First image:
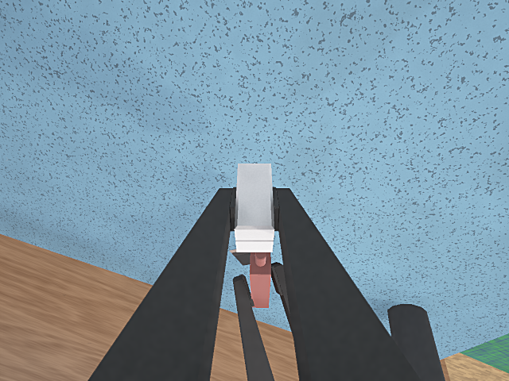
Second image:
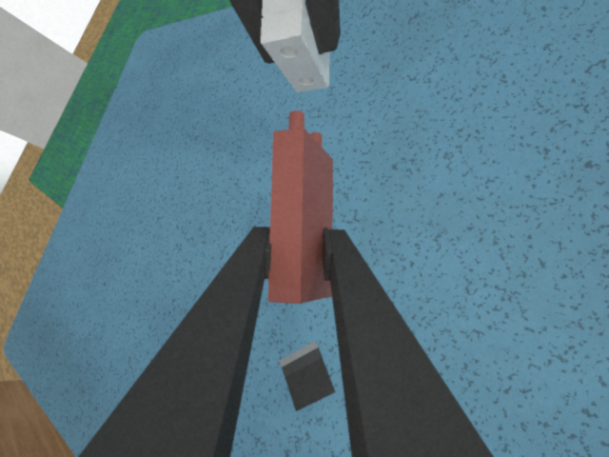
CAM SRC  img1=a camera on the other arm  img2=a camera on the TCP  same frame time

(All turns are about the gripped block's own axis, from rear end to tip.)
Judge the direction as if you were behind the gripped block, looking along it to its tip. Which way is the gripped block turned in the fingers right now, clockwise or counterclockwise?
counterclockwise

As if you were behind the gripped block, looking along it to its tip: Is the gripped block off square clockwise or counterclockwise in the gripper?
counterclockwise
